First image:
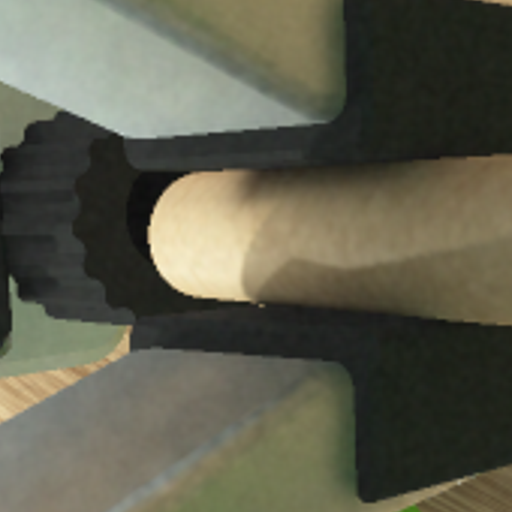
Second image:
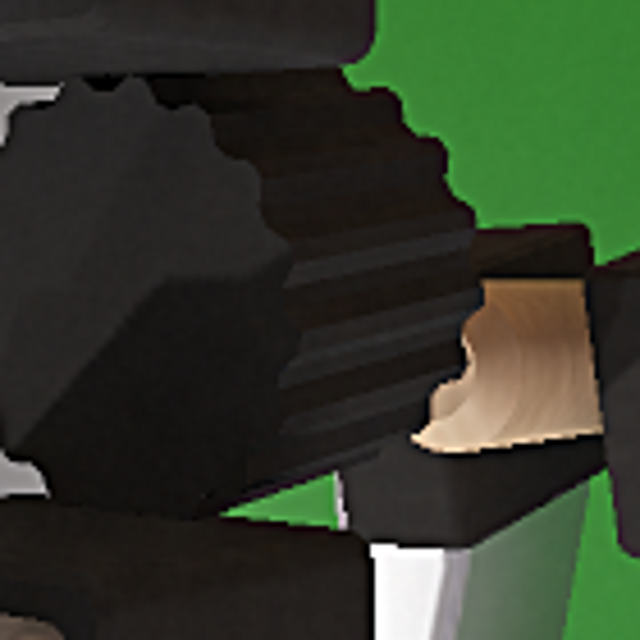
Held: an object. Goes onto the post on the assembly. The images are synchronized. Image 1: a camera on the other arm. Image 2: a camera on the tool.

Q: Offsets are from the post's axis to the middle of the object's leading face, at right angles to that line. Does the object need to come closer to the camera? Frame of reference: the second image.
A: No.
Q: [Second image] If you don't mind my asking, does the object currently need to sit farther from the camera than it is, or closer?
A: farther
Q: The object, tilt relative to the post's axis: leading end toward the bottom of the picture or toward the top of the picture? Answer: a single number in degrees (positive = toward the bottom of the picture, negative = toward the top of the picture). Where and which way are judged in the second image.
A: -7
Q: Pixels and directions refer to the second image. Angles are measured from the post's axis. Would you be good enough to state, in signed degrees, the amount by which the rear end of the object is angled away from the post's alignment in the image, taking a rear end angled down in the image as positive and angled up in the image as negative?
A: +7°
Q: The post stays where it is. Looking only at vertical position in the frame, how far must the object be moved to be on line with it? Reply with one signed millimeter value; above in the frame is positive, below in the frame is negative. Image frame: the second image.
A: -5.3 mm
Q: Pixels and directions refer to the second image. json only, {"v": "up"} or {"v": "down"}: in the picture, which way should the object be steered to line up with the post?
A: {"v": "down"}
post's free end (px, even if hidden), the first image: [193, 234]
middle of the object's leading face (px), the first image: [174, 214]
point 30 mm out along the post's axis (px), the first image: [29, 231]
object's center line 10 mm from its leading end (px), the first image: [107, 215]
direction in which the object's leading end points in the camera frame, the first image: [0.71, -0.01, -0.70]
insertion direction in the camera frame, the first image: [0.63, -0.01, -0.78]
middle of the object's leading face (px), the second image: [305, 265]
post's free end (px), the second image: [429, 368]
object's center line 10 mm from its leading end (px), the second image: [172, 292]
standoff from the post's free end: 12.8 mm
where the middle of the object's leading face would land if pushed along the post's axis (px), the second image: [448, 264]
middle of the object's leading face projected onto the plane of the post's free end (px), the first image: [256, 213]
